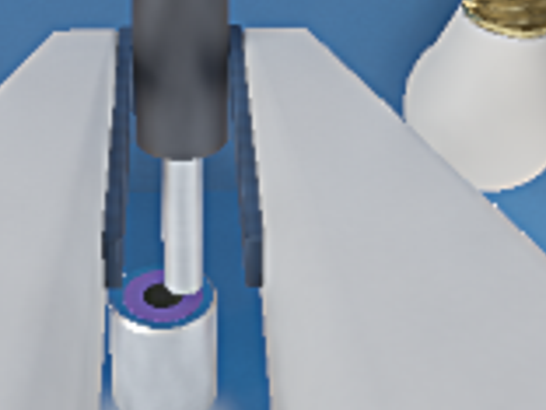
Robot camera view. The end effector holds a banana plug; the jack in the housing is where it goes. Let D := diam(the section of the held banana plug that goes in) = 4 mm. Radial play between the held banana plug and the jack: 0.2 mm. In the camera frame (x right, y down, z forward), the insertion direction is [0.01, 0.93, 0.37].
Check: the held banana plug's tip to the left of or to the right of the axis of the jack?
right
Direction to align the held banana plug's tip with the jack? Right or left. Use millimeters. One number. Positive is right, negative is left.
-2
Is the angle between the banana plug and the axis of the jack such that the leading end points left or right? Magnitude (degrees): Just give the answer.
0 deg
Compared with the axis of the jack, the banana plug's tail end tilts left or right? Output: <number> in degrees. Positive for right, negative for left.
0
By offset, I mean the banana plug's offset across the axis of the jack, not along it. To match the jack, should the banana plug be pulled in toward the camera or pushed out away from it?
Pushed out
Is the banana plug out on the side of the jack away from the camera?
No
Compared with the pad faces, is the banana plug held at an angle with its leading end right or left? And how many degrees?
0 deg
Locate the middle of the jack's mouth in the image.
(163,295)
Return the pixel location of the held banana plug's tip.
(184,286)
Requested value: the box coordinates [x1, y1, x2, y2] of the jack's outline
[142, 282, 183, 308]
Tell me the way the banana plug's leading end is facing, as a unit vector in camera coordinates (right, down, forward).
[0.01, 0.93, 0.37]
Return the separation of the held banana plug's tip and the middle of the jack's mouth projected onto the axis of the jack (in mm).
4 mm
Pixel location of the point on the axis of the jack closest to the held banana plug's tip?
(162,266)
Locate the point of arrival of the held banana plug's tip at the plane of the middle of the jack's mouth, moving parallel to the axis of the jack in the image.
(184,316)
